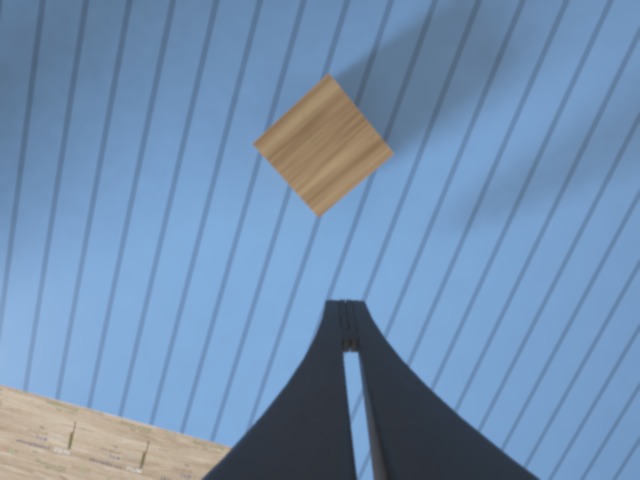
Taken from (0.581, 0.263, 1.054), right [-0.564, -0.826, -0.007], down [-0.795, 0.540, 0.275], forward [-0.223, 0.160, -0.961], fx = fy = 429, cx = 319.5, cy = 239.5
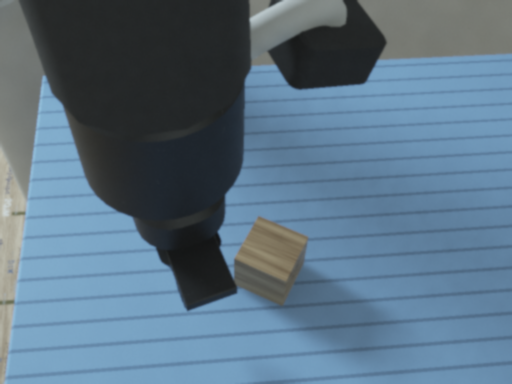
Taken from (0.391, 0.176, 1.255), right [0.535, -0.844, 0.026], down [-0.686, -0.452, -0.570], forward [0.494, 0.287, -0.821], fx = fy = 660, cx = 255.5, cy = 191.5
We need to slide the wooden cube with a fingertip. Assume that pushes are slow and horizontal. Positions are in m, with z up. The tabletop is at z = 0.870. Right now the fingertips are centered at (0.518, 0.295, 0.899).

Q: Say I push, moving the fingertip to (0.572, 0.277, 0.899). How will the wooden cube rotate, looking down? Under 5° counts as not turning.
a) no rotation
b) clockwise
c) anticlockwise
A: b

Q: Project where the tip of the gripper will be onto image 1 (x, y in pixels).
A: (303, 163)

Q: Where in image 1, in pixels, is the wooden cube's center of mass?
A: (323, 145)
